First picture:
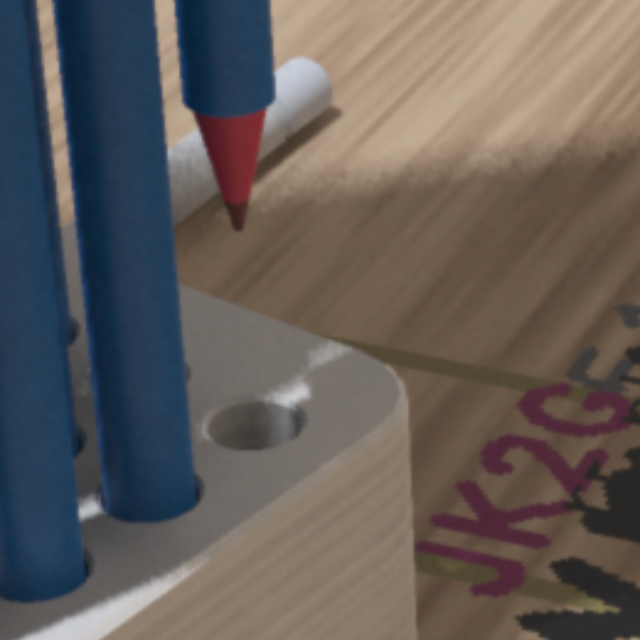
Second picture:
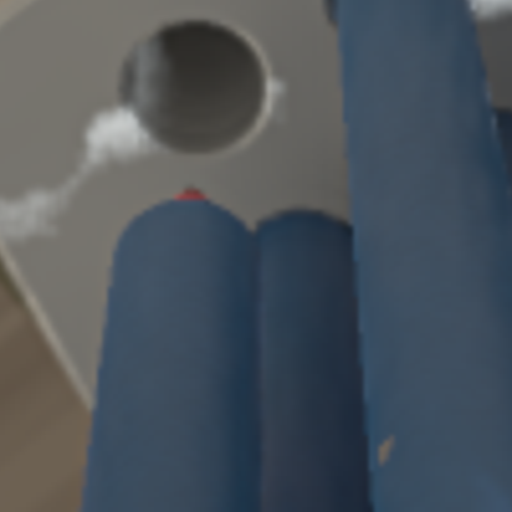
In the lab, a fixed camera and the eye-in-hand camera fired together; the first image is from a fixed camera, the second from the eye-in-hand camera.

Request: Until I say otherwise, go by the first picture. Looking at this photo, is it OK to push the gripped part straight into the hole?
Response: Yes. It's lined up and straight, so push it straight in.
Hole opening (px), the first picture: (254, 422)
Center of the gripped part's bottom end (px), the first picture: (238, 229)
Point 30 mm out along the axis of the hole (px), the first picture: (232, 115)
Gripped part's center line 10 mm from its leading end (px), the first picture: (231, 123)
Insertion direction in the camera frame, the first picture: [-0.01, 0.86, 0.51]
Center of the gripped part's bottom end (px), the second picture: (191, 193)
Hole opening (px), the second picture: (196, 89)
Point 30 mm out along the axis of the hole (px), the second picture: (184, 256)
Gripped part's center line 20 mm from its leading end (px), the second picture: (183, 322)
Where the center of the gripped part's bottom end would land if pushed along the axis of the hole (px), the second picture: (198, 92)
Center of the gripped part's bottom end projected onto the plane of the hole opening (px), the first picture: (252, 421)
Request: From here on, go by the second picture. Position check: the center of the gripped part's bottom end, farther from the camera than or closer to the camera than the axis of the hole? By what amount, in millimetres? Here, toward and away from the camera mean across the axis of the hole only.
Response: 0.1 mm farther
